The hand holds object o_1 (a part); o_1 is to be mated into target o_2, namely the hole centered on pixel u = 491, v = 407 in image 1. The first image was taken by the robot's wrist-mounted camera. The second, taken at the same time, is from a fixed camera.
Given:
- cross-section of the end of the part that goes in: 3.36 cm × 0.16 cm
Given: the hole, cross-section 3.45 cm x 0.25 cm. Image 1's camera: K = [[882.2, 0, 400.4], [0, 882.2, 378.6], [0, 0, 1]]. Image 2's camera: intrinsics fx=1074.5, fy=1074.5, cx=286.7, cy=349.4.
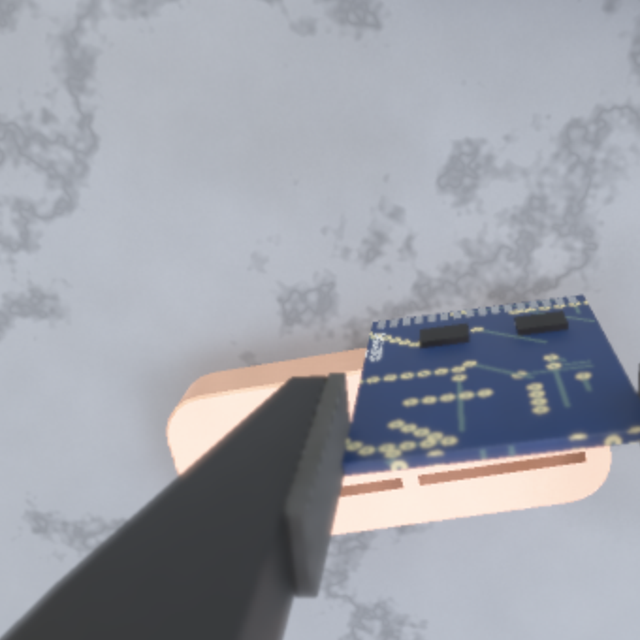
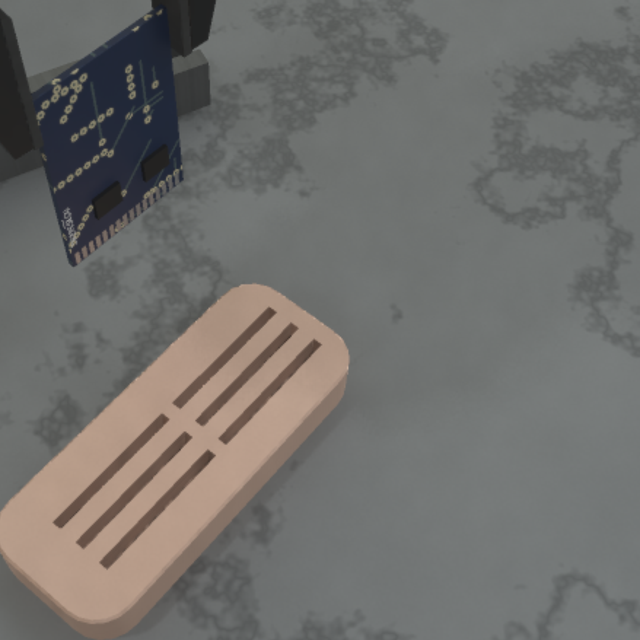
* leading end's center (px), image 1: (477, 312)
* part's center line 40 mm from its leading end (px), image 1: (491, 415)
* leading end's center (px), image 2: (127, 221)
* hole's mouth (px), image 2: (225, 356)
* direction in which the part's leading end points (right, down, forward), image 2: [-0.02, 0.52, 0.85]
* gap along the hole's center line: 26.2 mm
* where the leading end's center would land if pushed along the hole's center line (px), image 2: (138, 286)
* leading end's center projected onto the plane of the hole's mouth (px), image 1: (473, 267)
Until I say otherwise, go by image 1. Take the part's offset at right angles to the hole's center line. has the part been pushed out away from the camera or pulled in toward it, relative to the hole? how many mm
pulled in toward the camera, 29.1 mm
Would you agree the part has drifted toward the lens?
Yes
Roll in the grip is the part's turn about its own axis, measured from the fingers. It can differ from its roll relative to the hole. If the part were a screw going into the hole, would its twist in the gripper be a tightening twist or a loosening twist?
It would be a loosening twist of 5 degrees.
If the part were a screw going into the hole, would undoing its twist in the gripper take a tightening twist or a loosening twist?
It would take a tightening twist of 5 degrees.
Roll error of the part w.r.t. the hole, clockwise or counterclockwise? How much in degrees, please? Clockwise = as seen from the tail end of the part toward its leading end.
clockwise, 2°
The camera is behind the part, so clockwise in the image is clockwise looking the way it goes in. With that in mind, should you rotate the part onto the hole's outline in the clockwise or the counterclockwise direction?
Rotate it in the counterclockwise direction.
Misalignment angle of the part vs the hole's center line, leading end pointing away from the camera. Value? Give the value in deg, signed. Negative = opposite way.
+1
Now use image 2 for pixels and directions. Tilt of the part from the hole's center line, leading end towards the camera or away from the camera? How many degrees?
towards, 1°
